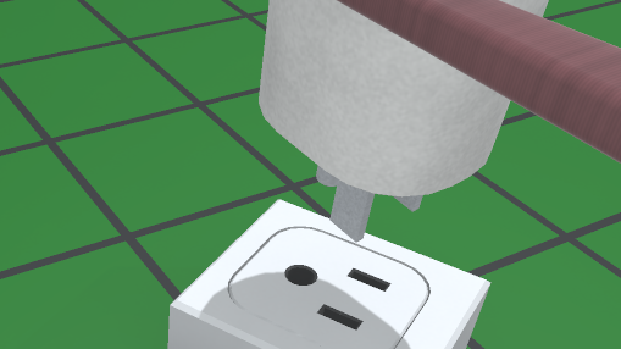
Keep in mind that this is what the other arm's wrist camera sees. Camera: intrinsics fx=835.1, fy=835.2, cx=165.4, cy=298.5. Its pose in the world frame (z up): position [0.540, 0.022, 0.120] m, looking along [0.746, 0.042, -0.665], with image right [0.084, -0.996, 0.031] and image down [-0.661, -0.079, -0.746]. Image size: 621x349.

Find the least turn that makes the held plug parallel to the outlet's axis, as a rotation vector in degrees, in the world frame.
[1, 8, 0]
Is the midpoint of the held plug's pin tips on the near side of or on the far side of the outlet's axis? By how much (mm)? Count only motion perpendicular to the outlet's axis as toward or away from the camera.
0 mm
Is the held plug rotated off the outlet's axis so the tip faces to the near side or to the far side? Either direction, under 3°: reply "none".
Far side
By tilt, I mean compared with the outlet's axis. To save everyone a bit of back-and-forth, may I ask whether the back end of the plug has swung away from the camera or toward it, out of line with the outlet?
Toward
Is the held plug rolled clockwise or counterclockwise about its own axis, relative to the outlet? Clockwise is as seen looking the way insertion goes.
Clockwise
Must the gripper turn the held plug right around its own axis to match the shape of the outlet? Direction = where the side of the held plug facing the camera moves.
Yes
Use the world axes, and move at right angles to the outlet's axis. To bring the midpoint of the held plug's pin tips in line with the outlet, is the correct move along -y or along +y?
+y
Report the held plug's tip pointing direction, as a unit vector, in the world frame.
[0.13, -0.01, -0.99]
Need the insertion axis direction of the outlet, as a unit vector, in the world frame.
[0.00, 0.00, -1.00]
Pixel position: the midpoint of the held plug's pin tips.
(352, 198)
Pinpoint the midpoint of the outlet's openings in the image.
(329, 287)
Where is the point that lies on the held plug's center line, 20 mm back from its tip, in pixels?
(376, 99)
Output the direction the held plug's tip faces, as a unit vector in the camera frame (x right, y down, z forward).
[-0.01, 0.65, 0.76]
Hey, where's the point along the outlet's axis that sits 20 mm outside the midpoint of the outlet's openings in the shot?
(348, 197)
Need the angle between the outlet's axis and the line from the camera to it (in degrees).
50°
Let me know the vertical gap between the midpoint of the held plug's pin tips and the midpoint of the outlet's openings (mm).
20 mm
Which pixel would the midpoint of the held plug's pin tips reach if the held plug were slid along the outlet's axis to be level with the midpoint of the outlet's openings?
(333, 288)
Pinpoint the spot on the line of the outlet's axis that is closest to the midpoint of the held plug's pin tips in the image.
(348, 197)
